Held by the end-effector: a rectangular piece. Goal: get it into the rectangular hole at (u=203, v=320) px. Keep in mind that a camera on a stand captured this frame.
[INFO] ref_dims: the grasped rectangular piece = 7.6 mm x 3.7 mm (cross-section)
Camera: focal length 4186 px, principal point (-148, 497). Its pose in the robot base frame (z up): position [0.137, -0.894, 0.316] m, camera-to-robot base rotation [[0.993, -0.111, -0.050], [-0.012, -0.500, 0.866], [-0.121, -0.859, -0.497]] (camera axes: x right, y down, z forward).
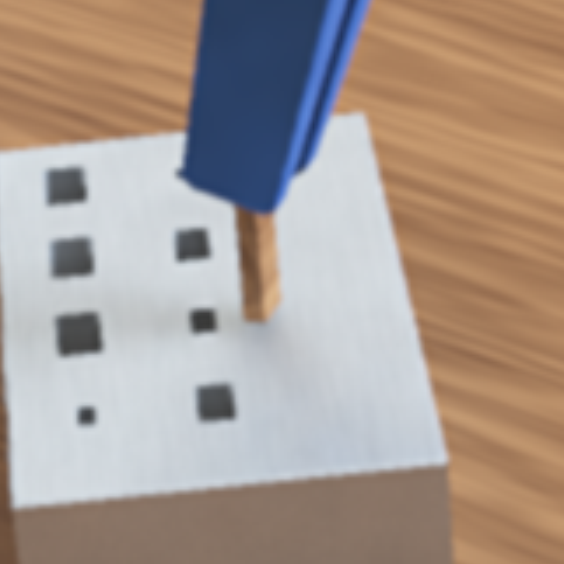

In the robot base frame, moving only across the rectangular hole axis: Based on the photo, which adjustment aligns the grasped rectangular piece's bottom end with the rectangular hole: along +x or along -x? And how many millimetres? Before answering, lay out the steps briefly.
Move right ≈ -8.9 mm, along [1.00, -0.05, 0.00]
Move farther from the camera ≈ 1.1 mm, along [0.05, 1.00, 0.00]
x: -8.9 × 1.0 + 1.1 × 0.05 = -8.8 mm
So: -x, 8.8 mm
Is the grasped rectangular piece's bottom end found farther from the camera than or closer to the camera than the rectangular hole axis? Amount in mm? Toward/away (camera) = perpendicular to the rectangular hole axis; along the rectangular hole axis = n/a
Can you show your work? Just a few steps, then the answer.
Tip at (262, 311), rectangular hole at (203, 320)
Gap along the axis ≈ 1.3 mm
Pushed straight in, it lands at (263, 318)
Its miss has a component of 3.4 px closer to the camera
Scale that way ≈ 3.16 px/mm
Offset = 3.4 / 3.16 = 1.1 mm
So: closer, 1.1 mm
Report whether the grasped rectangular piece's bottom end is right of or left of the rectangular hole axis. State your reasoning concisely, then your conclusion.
Tip at (262, 311), rectangular hole at (203, 320)
Gap along the axis ≈ 1.3 mm
Pushed straight in, it lands at (263, 318)
Its miss has a component of 59.9 px right
Scale that way ≈ 6.76 px/mm
Offset = 59.9 / 6.76 = 8.9 mm
So: right
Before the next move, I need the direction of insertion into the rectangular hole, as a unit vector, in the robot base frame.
[0.00, 0.00, -1.00]
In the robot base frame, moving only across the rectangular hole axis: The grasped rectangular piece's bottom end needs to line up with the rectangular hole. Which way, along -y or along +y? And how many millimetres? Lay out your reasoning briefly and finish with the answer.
Move right ≈ -8.9 mm, along [1.00, -0.05, 0.00]
Move farther from the camera ≈ 1.1 mm, along [0.05, 1.00, 0.00]
y: -8.9 × -0.05 + 1.1 × 1.0 = 1.5 mm
So: +y, 1.5 mm
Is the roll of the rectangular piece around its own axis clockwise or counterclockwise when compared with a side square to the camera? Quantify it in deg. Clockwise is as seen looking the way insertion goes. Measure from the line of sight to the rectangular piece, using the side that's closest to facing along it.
Hard to tell from this view: probably between 39° clockwise and 7° clockwise. I'd look again from closer, or from another side.
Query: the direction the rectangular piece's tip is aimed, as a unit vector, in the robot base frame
[0.00, 0.00, -1.00]
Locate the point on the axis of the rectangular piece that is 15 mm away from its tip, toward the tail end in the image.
(255, 220)
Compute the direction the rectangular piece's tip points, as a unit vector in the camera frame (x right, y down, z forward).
[0.12, 0.86, 0.50]
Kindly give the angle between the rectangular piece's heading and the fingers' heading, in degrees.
17°
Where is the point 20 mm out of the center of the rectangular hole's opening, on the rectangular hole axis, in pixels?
(192, 200)
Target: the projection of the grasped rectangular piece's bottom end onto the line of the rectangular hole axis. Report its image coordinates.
(202, 313)
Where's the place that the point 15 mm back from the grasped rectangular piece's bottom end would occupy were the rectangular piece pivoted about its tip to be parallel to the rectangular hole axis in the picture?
(255, 220)
